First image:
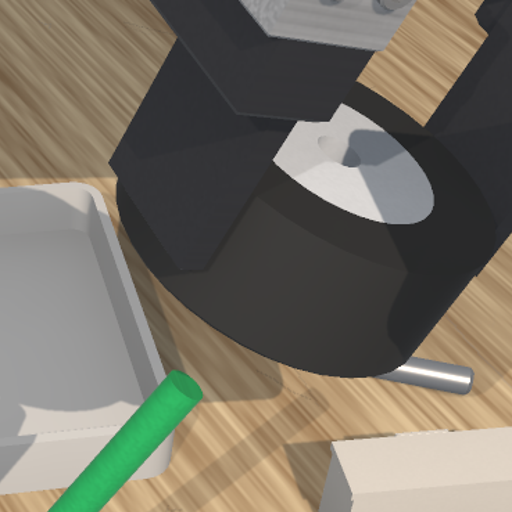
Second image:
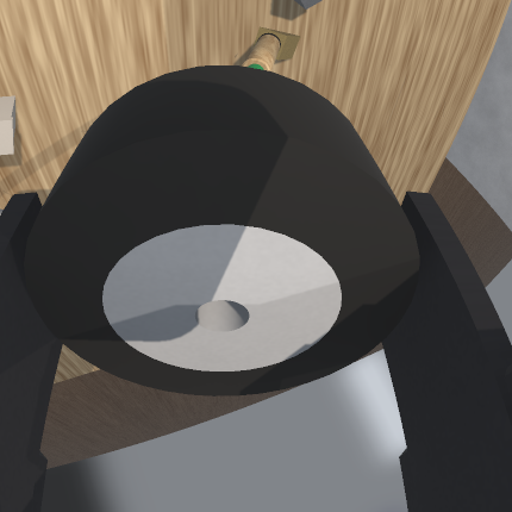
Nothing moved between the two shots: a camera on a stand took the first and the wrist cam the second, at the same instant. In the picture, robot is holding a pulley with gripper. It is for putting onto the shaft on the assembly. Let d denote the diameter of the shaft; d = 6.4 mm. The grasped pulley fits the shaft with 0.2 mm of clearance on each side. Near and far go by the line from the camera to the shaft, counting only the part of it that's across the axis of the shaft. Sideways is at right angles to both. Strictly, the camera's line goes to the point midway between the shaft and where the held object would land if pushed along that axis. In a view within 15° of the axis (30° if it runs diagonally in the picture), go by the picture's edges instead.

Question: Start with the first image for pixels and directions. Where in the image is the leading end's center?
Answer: (267, 258)
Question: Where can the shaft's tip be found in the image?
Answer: (186, 385)
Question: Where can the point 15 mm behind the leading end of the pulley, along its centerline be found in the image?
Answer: (321, 178)
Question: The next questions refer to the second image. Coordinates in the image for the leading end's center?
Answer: (221, 215)
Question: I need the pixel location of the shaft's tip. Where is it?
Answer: (225, 136)
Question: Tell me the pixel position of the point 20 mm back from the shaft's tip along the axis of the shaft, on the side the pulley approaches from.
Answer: (203, 188)
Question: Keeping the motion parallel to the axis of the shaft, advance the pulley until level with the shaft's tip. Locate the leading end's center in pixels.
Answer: (245, 144)
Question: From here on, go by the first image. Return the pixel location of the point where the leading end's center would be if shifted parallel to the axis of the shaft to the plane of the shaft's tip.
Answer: (164, 375)
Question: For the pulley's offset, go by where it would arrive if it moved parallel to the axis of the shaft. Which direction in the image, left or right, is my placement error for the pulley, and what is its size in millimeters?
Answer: Left, 3.5 mm
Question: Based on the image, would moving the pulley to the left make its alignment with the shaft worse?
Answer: Yes
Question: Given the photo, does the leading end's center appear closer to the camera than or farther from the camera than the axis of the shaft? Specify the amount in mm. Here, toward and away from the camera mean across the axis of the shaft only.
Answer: closer, 2.6 mm
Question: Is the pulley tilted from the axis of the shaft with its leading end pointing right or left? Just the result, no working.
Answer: right
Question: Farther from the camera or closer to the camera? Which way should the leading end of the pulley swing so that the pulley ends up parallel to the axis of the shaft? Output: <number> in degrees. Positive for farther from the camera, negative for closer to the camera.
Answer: -9
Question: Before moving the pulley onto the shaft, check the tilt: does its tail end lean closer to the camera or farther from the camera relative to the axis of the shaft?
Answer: closer
